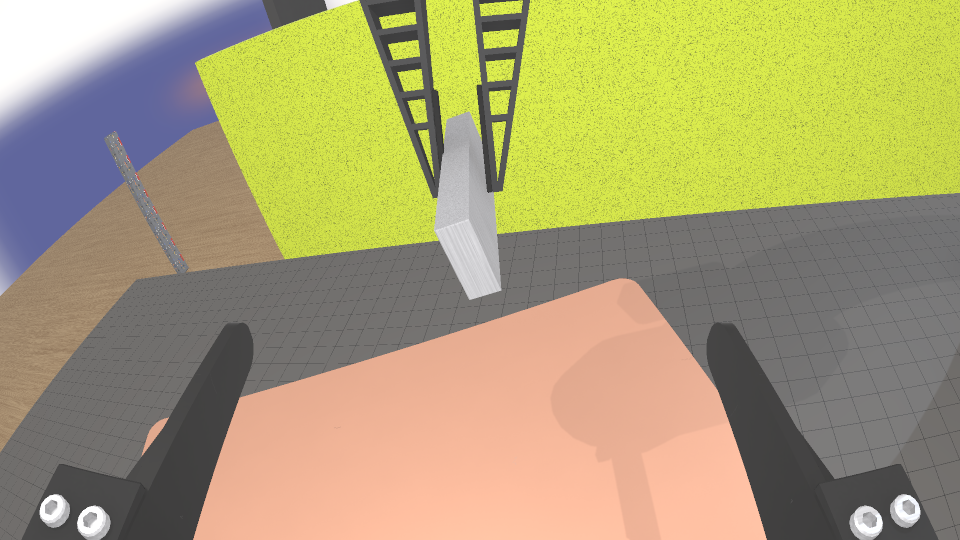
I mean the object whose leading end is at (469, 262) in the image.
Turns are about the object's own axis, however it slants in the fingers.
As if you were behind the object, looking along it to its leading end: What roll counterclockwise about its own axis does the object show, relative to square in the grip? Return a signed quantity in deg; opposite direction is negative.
-15

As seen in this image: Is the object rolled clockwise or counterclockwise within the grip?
Counterclockwise
